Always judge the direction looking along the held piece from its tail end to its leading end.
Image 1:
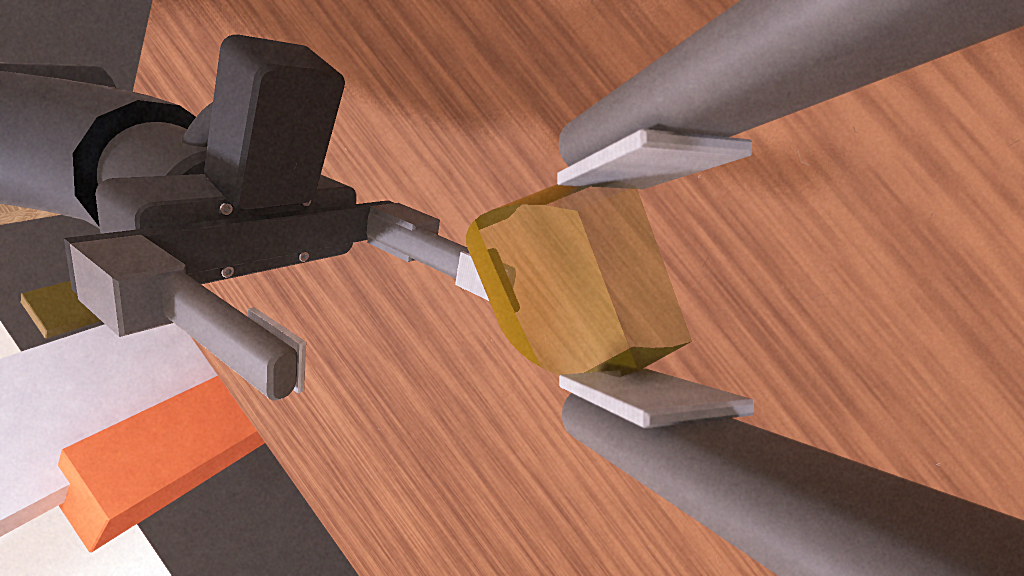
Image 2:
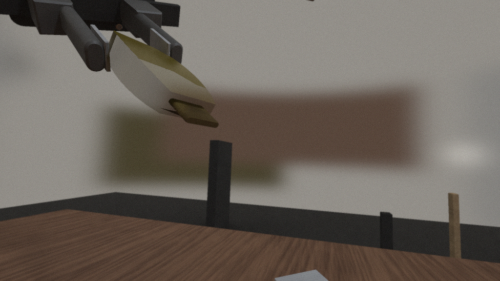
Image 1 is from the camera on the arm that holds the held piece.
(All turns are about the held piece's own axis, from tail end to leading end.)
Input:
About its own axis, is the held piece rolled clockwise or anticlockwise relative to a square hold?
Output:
anticlockwise
